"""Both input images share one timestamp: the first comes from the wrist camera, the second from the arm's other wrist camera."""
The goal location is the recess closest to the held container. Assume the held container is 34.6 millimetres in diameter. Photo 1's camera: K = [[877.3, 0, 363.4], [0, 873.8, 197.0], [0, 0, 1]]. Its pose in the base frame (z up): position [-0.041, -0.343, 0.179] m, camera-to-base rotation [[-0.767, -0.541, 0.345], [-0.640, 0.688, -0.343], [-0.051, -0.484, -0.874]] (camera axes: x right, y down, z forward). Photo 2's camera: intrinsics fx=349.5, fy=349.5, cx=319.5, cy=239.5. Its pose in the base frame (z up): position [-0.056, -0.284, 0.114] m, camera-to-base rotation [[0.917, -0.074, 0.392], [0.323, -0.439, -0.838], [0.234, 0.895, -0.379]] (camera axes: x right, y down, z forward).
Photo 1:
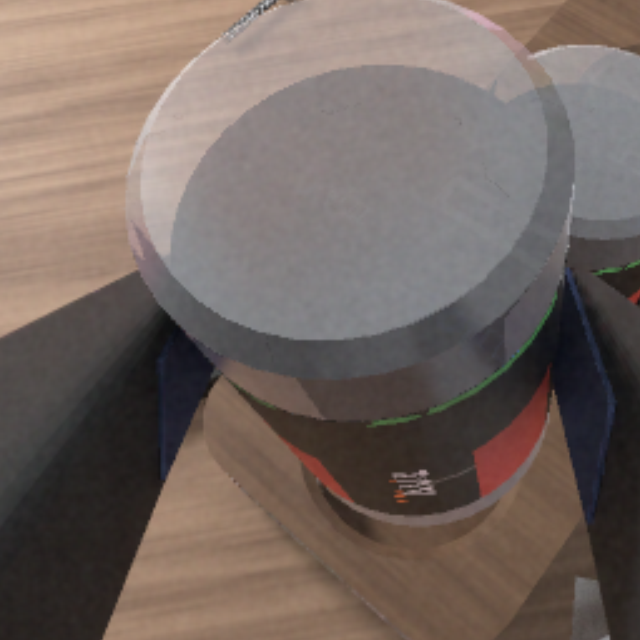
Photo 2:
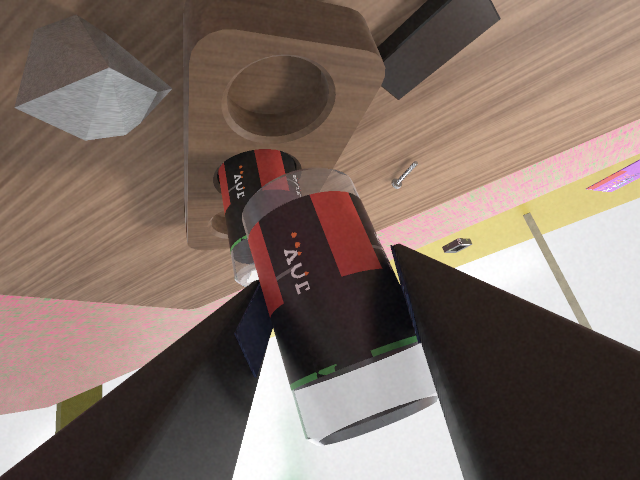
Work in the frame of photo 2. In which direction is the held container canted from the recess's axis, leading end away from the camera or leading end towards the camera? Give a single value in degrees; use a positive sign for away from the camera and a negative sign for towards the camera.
1

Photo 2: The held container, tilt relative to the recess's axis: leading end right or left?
left

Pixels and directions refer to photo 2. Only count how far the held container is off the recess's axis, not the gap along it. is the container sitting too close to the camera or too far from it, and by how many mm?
too close to the camera, 3.4 mm

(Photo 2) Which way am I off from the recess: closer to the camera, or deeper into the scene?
Closer to the camera.

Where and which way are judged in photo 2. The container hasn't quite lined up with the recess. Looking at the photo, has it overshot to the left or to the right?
It has overshot to the left.
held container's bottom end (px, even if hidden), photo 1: [419, 394]
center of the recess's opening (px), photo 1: [411, 438]
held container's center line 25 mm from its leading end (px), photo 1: [397, 326]
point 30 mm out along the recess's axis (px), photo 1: [410, 389]
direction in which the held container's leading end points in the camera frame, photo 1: [0.15, 0.49, 0.86]
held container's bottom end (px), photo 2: [297, 201]
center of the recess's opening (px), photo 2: [280, 105]
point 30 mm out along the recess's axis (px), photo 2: [298, 175]
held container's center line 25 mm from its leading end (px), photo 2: [325, 275]
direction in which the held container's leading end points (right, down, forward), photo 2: [-0.33, -0.86, 0.39]
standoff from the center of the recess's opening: 41.0 mm
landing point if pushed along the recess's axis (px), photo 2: [272, 99]
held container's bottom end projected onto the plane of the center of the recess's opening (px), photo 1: [418, 460]

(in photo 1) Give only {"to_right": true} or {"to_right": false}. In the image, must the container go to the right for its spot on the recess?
{"to_right": false}
